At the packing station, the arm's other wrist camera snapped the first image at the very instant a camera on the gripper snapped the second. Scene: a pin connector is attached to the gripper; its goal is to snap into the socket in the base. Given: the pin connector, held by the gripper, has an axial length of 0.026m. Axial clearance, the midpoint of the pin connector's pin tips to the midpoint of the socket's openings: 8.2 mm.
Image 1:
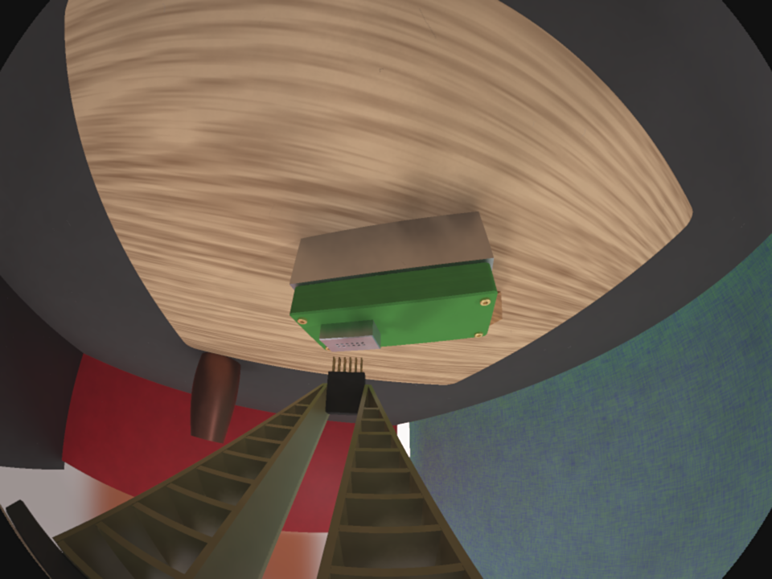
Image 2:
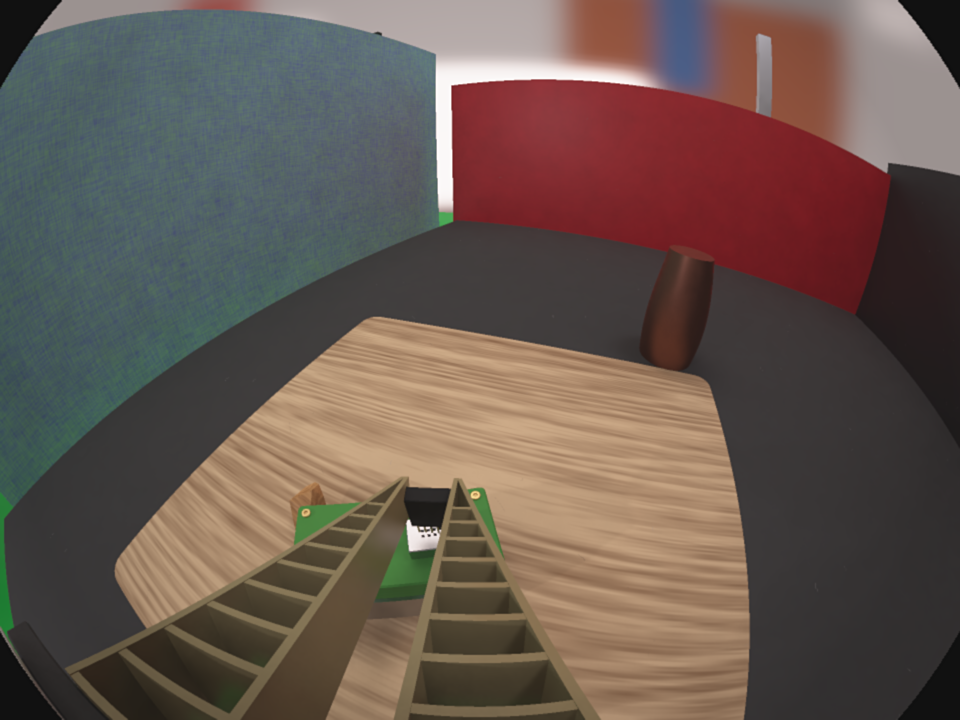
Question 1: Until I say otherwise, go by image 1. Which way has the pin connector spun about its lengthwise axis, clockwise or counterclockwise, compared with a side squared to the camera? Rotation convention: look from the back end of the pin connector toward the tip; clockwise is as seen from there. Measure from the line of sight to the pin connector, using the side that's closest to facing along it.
Counterclockwise
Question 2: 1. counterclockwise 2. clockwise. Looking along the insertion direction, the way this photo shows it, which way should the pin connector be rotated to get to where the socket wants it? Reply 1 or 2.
1
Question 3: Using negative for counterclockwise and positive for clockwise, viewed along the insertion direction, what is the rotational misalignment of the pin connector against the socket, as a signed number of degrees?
+12°
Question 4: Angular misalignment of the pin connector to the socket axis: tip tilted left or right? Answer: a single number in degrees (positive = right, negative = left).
0
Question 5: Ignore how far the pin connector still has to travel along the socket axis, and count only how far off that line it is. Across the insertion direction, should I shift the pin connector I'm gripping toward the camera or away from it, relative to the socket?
I should shift it away from the camera.
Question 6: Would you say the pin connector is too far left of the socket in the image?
Yes
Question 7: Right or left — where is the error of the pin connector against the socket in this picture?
Left
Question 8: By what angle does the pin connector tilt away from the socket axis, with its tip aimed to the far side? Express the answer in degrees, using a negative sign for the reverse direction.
0
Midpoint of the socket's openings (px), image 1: (350, 344)
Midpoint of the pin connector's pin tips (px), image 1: (348, 358)
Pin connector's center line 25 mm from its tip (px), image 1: (345, 412)
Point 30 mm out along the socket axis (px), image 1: (347, 406)
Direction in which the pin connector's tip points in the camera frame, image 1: [0.00, -0.83, 0.56]
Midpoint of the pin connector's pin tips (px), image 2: (435, 529)
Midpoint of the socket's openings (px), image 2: (437, 531)
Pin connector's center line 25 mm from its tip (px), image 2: (428, 495)
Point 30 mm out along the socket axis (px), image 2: (429, 493)
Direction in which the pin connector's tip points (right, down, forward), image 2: [0.00, 0.83, 0.56]
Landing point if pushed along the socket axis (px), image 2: (437, 538)
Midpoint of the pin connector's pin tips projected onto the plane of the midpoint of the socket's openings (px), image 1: (349, 342)
